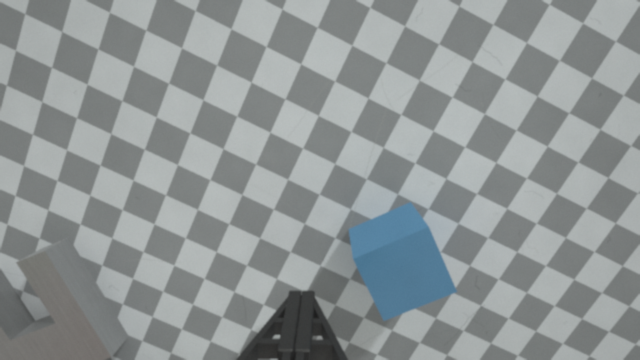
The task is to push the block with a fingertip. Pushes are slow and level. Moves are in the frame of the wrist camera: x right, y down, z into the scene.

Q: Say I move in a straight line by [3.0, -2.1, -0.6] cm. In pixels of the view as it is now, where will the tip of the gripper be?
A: [377, 249]

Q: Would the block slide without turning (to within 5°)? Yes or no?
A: No

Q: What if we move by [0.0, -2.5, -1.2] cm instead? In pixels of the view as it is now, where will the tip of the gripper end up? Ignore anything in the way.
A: [300, 242]
